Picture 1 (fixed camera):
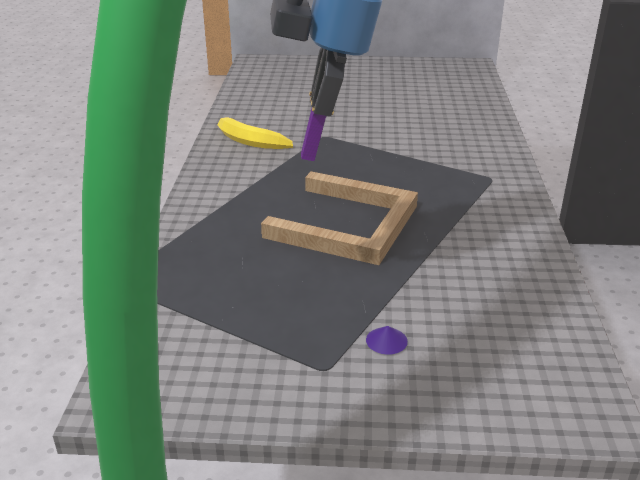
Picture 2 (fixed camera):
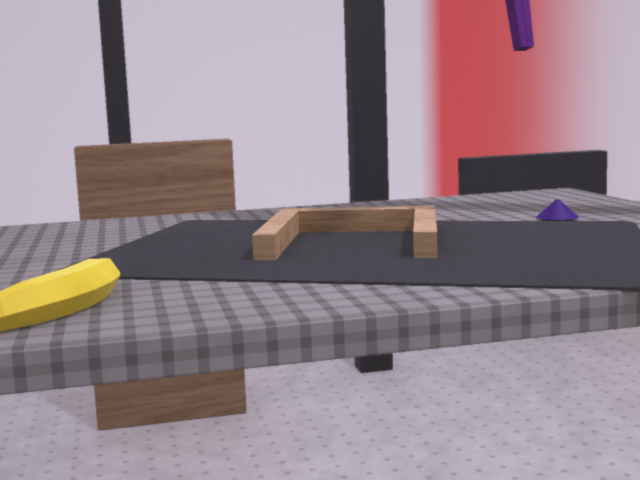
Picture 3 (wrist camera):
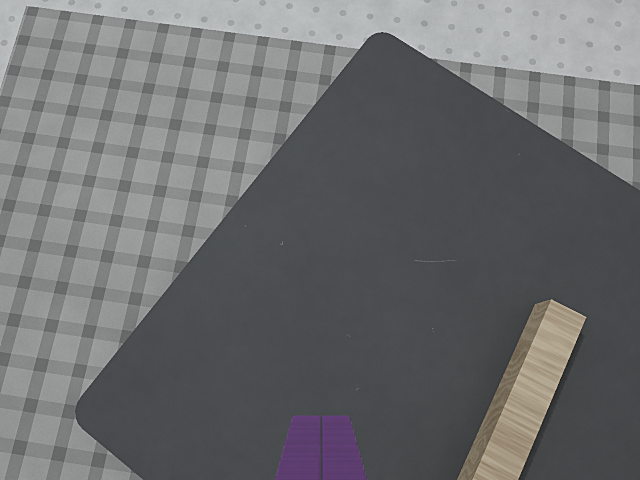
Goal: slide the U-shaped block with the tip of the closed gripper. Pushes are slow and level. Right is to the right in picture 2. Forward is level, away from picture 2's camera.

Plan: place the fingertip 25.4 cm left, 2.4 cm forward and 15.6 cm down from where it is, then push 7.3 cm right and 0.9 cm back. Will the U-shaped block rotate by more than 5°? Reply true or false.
false
